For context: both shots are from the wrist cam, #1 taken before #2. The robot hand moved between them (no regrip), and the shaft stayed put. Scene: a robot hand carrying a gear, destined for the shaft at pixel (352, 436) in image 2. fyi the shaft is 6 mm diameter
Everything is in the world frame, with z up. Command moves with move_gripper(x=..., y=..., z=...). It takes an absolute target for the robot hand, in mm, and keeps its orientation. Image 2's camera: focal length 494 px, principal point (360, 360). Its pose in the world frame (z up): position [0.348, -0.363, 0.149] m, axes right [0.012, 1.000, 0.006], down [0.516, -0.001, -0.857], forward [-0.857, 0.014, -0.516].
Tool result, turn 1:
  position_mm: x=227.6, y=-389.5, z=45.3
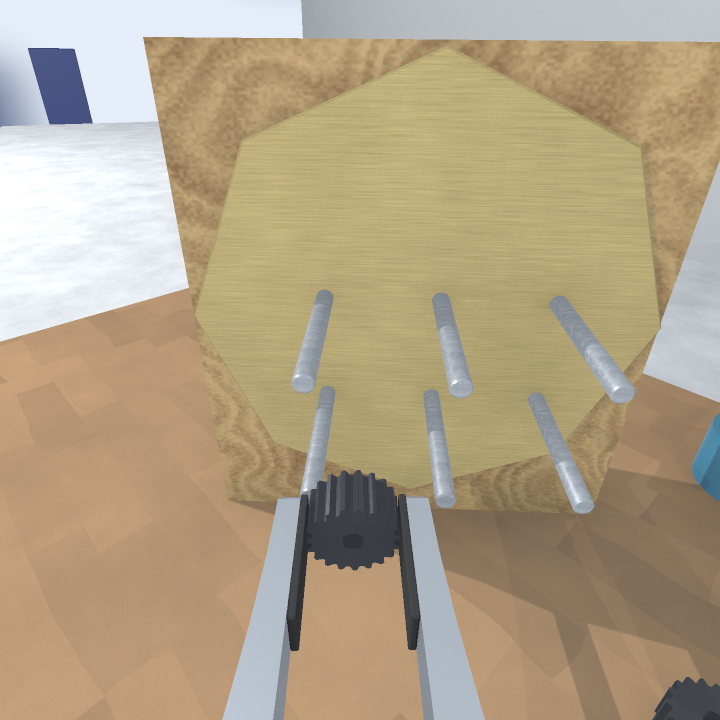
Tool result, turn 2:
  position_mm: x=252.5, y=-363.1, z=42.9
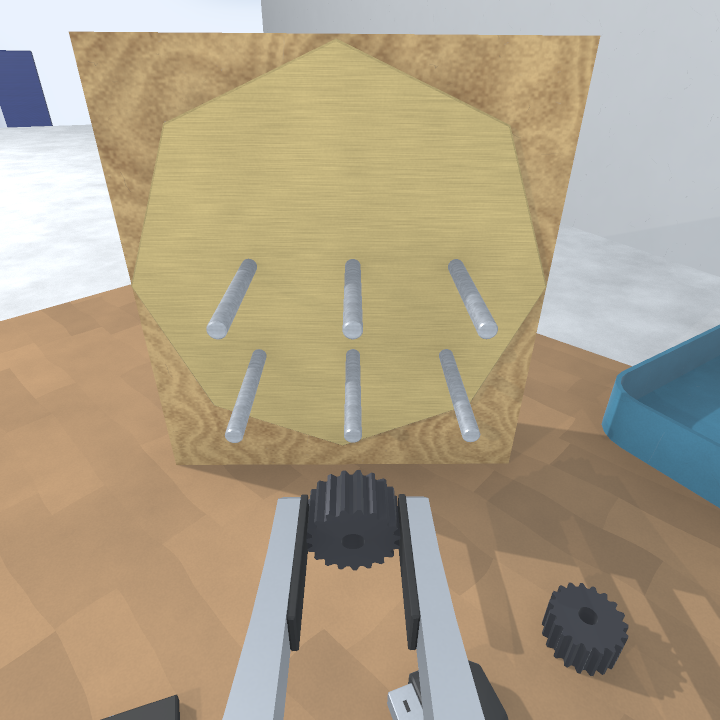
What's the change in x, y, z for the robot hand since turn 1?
x=24.9, y=26.4, z=-2.4
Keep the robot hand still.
move_gripper(x=252.5, y=-363.1, z=42.9)
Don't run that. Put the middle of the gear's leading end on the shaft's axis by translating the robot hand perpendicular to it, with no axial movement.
move_gripper(x=252.5, y=-363.1, z=43.0)
